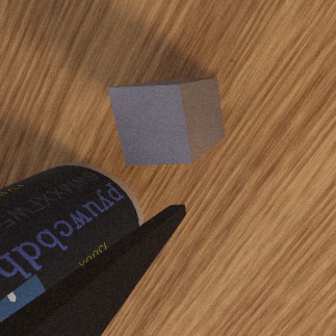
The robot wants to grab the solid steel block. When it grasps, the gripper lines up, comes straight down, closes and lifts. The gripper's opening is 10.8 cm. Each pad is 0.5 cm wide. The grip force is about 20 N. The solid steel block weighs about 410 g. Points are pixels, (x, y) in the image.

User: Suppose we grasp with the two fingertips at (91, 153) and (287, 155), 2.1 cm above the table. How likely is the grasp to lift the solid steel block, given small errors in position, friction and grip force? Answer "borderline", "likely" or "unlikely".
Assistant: borderline
